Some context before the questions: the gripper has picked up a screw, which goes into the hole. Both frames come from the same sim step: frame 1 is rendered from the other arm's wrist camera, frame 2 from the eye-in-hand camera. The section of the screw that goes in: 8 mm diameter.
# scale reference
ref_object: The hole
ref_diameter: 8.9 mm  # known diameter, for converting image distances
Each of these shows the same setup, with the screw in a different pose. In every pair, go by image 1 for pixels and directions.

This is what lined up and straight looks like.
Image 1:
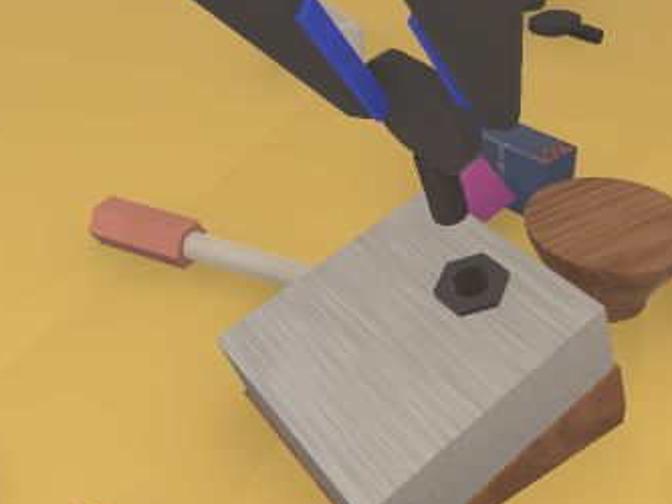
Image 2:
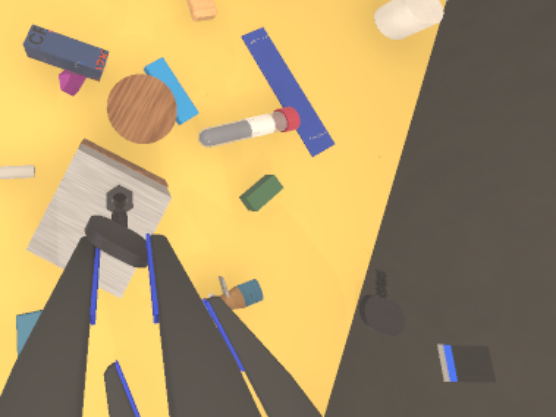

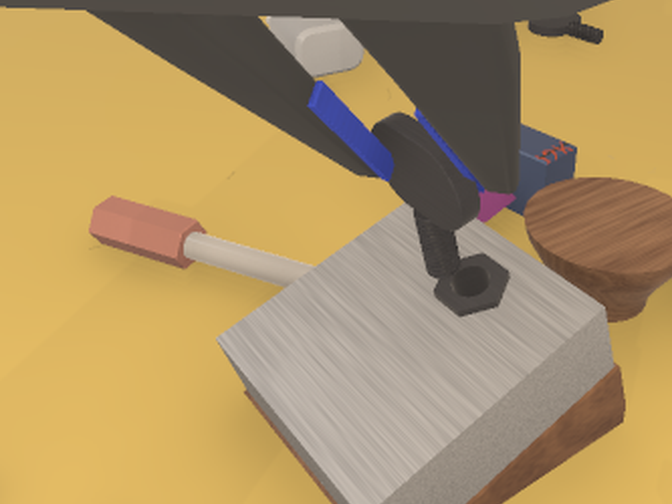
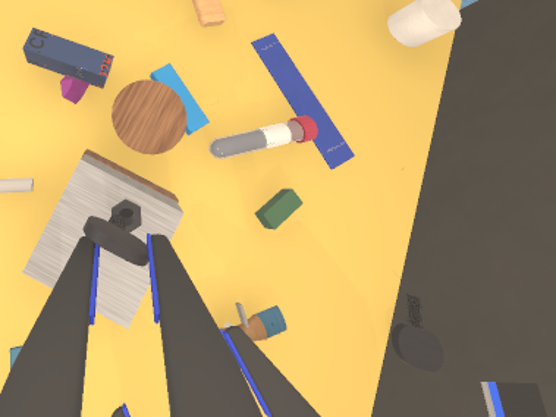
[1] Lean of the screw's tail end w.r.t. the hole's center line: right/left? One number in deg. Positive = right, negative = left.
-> 3.9
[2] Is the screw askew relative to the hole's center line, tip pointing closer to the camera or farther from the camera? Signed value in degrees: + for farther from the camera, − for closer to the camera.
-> -2.6
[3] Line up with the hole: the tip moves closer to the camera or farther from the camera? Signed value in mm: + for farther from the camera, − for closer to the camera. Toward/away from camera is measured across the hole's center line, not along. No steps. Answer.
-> -2.1
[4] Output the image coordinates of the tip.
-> [443, 267]

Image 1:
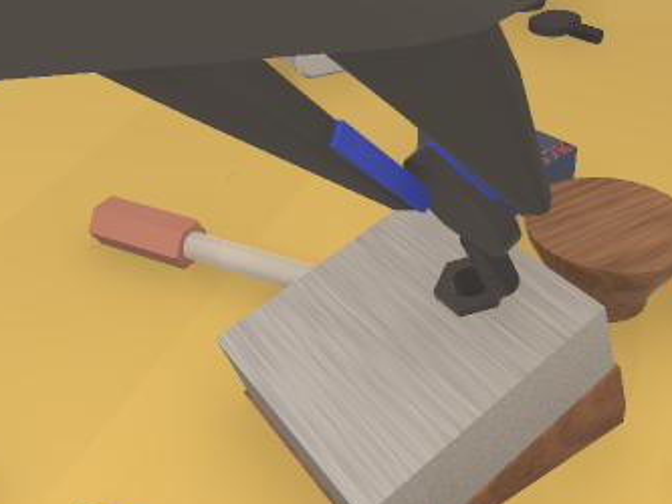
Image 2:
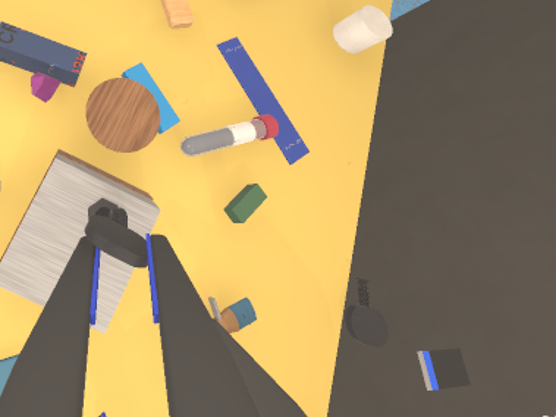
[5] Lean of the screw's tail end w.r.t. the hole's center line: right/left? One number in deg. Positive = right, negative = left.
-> -9.0
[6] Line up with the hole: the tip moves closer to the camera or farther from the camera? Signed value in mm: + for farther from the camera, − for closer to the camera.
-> 4.0
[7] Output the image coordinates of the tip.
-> [503, 284]

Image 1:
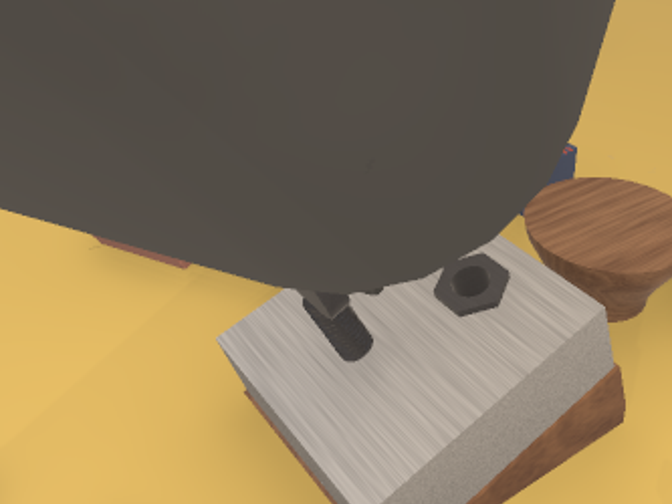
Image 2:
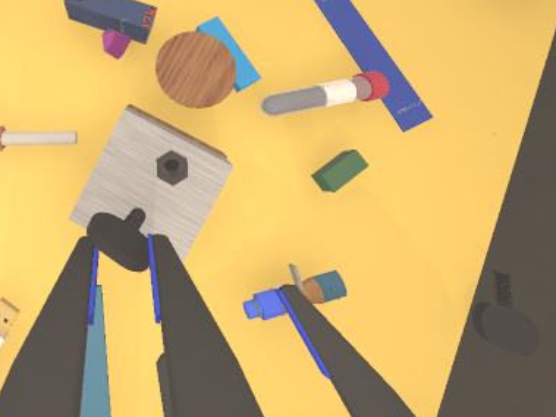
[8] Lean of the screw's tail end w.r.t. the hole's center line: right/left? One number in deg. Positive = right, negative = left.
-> -9.4
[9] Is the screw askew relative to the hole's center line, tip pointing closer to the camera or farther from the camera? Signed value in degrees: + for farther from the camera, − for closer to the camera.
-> -7.1
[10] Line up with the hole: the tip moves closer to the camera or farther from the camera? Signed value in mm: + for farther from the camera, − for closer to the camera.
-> 6.8
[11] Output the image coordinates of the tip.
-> [357, 347]

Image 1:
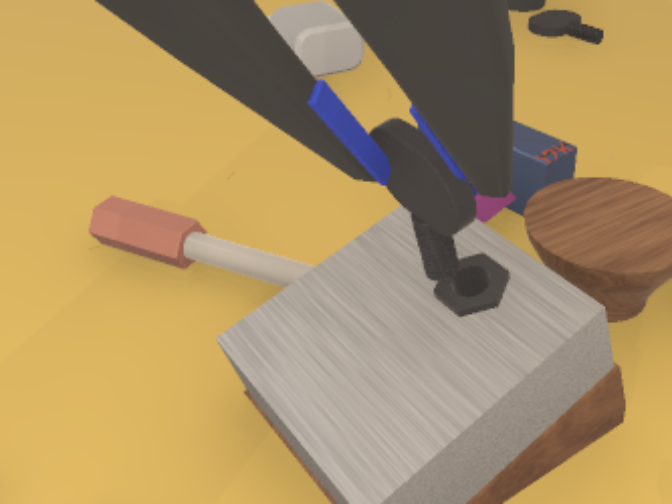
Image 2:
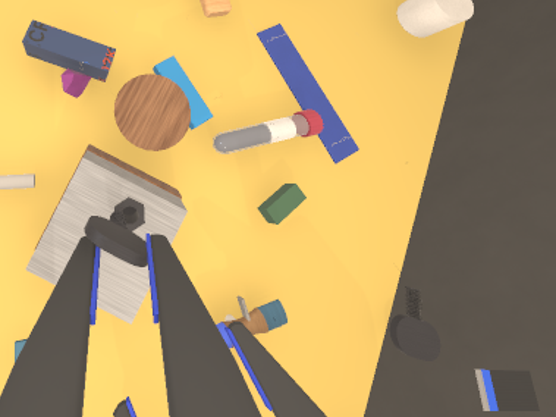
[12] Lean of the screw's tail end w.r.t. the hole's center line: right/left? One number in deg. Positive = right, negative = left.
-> 3.1
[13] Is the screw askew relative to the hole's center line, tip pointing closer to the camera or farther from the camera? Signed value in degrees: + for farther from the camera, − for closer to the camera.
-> -1.9
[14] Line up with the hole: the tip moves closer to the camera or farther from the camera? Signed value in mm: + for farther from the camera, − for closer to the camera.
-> -3.2
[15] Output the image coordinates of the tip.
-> [442, 269]
